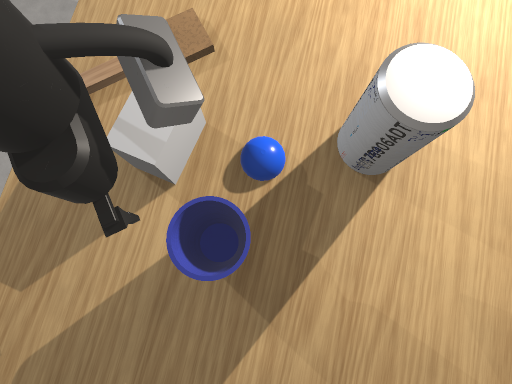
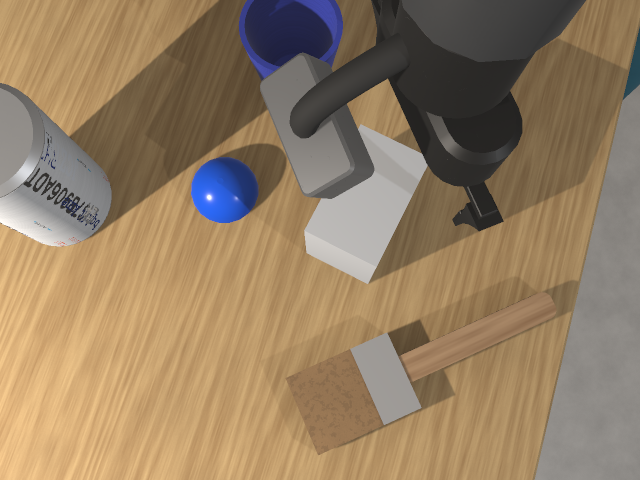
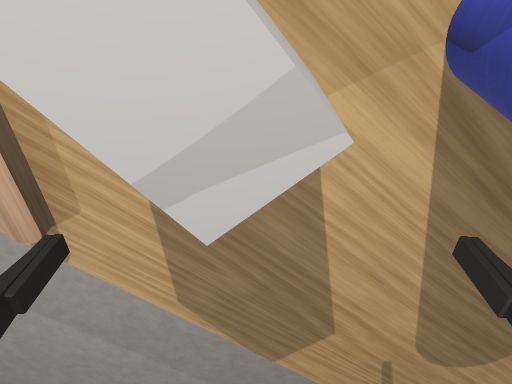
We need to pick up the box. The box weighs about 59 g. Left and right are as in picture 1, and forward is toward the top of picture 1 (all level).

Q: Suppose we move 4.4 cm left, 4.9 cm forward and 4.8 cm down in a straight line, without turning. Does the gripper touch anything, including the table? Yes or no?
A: No
